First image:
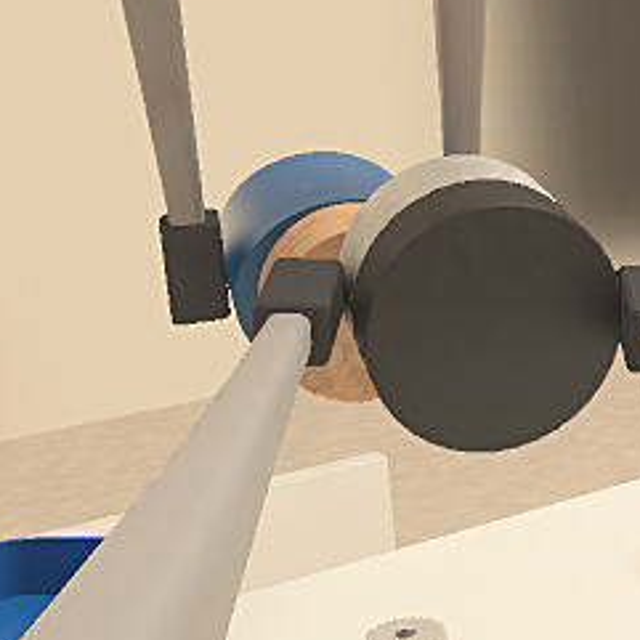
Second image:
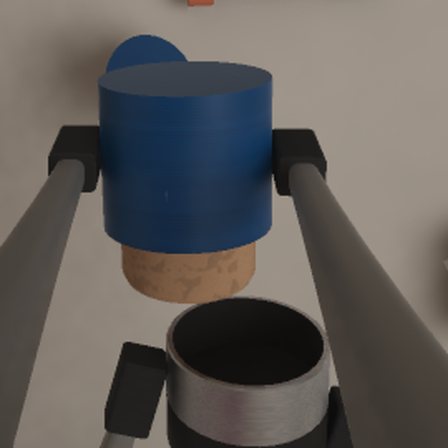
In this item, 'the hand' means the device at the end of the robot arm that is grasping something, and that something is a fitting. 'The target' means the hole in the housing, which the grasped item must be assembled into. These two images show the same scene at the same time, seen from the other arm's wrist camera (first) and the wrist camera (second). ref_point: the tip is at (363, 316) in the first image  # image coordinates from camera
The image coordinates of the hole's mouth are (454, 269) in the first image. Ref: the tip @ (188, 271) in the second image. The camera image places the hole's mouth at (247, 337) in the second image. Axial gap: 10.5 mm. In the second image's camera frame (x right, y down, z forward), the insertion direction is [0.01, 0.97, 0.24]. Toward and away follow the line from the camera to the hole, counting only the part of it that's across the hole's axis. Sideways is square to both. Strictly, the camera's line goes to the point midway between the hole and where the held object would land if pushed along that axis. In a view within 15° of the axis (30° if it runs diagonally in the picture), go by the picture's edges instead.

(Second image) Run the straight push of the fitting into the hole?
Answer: No. Move the fitting 13 mm to the right and 9 mm nearer to the camera. Then push it straight in.

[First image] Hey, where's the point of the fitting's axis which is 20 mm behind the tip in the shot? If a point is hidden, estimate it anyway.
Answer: (341, 275)

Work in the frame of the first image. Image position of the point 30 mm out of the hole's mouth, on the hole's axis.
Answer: (413, 208)

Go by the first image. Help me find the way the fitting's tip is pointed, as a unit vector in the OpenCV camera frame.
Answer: [0.28, 0.22, -0.94]

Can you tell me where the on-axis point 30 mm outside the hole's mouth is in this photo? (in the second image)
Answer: (249, 211)

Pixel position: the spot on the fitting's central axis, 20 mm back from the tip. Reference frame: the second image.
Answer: (187, 189)

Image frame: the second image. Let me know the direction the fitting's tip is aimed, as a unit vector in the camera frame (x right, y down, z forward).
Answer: [0.03, 0.98, 0.21]

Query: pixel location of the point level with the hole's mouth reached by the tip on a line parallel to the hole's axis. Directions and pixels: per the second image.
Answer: (188, 312)

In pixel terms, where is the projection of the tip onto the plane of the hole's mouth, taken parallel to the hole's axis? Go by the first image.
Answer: (375, 343)

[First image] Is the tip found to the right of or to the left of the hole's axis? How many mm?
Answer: 16 mm left
